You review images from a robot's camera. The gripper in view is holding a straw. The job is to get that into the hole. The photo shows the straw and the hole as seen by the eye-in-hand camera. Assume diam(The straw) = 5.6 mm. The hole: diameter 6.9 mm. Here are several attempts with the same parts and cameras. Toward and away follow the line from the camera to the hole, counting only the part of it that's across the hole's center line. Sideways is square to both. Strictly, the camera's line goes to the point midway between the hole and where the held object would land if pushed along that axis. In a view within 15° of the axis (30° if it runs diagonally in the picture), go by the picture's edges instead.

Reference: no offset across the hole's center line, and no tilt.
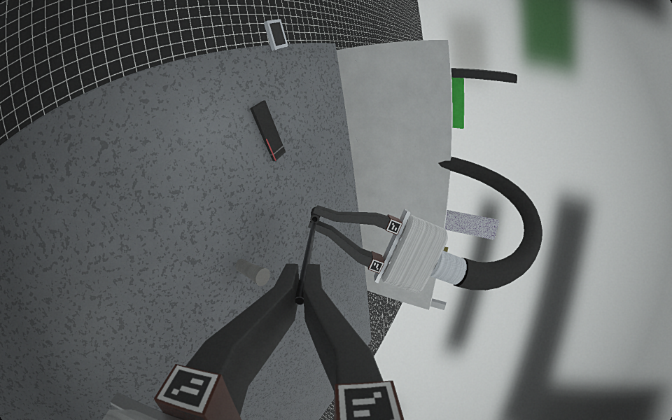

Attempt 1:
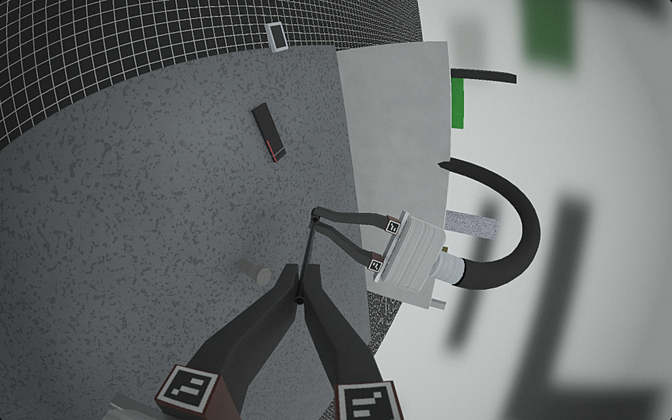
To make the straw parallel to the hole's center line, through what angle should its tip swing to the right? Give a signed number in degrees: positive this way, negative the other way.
0.0
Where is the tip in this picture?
(313, 224)
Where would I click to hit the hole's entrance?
(315, 219)

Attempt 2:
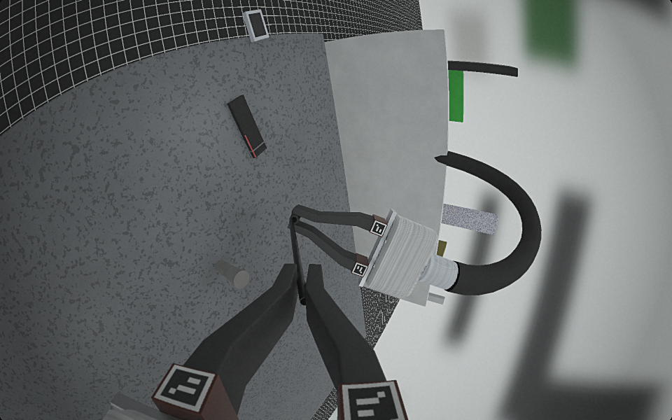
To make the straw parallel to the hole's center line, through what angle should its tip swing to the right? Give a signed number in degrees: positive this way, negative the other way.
9.1
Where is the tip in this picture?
(291, 221)
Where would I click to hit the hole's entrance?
(294, 219)
